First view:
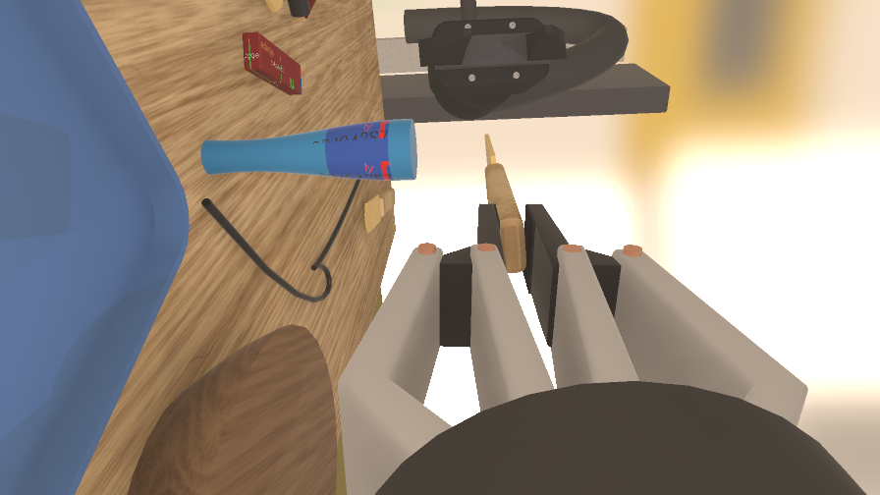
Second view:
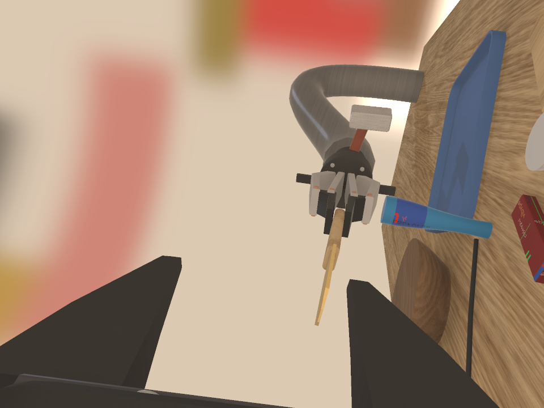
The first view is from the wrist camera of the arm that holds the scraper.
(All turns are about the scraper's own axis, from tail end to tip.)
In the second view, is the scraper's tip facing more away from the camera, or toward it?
toward
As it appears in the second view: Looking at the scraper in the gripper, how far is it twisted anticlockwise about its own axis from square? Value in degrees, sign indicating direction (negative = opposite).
-6.7
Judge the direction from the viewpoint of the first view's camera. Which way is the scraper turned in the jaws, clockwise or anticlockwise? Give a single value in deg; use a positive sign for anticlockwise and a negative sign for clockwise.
6.7
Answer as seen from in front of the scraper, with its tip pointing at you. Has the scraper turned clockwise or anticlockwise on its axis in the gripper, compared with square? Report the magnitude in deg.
clockwise, 6.7°
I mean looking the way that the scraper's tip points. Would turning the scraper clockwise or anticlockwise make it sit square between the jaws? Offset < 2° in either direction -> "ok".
clockwise
